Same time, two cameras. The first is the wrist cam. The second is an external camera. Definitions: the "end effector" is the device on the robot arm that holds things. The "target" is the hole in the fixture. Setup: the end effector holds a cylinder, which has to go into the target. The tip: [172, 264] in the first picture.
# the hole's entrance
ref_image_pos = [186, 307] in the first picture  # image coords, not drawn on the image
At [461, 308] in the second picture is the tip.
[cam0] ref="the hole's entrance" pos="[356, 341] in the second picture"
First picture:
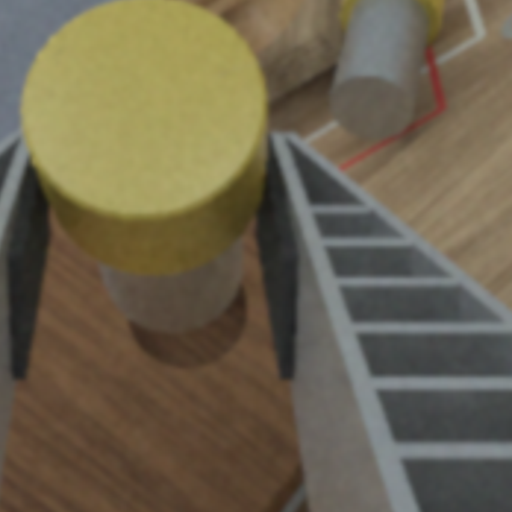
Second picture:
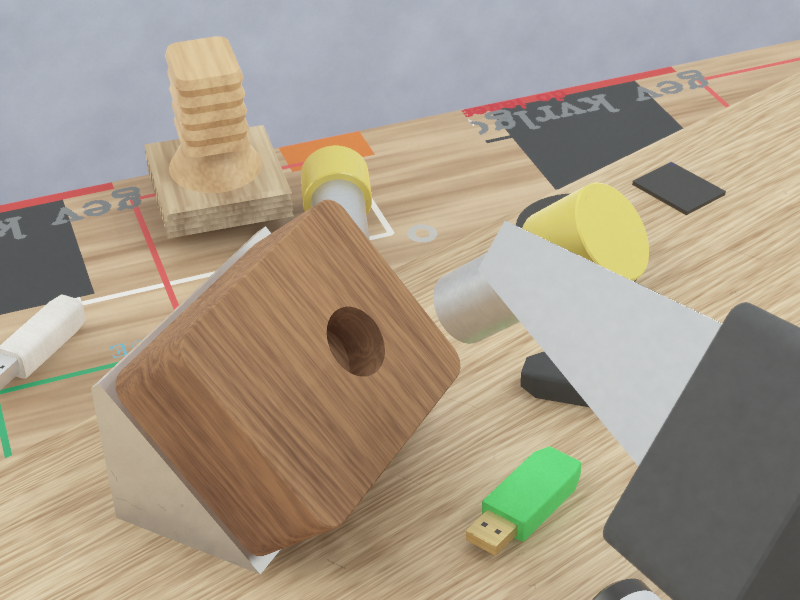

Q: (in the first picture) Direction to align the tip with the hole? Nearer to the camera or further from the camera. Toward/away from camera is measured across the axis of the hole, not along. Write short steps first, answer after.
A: The first picture: tip at [172, 264], hole at [186, 307]
The second picture: tip at [461, 308], hole at [356, 341]
Let g be the gap along the axis, d the offset away from the first picture's camera, and s the offset to the right in the first picture
s ≈ -1.2 mm
In the first picture it looks 7.1 mm out along the axis: 0.27 g + 0.96 d + 0.01 s = 7.1
In the second picture it looks 32.3 mm out along the axis: 0.69 g + 0.33 d + 0.64 s = 32.3
Solving: g = 51.3 mm, d = -7.0 mm
Answer: further
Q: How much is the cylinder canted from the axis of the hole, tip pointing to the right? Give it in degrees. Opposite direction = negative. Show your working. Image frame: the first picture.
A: Tip at [172, 264]
50 mm back along its center line: [150, 141]
If it were straight, that would be at [150, 141]
The difference has a component of 0.0 px to the right
At about 8.06 px/mm, that's 0.0 / 8.06 = 0.0 mm
Its rear end leans asin(0.0 / 50) = 0° that way
Answer: 0
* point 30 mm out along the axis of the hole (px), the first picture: [179, 260]
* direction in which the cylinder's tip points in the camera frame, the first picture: [0.07, 0.45, 0.89]
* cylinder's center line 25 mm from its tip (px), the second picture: [519, 278]
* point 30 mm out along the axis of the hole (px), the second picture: [416, 310]
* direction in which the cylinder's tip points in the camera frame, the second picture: [-0.64, 0.34, 0.69]
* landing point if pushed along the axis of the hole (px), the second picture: [356, 361]
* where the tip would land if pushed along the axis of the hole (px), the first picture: [187, 344]
